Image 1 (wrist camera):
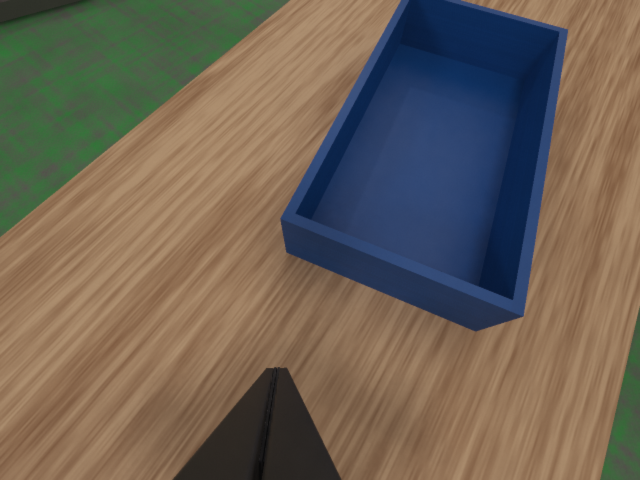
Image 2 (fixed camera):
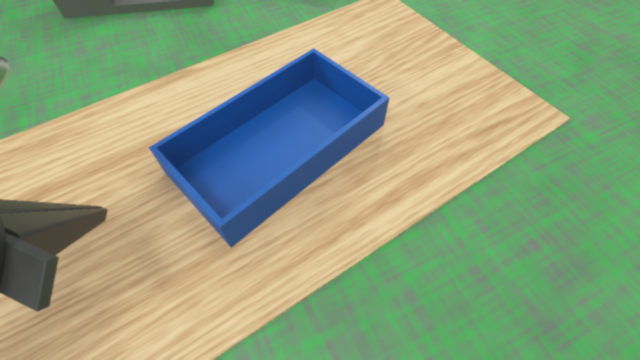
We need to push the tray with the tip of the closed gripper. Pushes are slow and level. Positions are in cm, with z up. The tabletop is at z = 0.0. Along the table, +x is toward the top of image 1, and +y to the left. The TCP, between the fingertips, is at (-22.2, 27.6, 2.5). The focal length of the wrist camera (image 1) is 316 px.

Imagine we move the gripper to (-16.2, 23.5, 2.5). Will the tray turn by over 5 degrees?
No

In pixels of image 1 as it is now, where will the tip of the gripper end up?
(390, 210)
